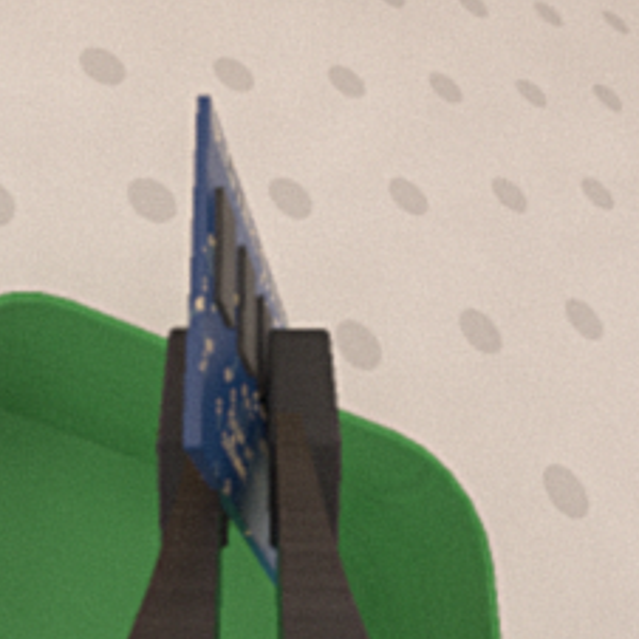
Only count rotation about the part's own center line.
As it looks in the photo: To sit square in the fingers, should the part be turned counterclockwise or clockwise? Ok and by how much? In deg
clockwise, 10°
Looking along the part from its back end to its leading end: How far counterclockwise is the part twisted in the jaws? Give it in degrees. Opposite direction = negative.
10
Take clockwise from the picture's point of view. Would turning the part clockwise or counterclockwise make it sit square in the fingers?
clockwise
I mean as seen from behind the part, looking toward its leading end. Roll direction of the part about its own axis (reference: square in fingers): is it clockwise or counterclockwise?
counterclockwise
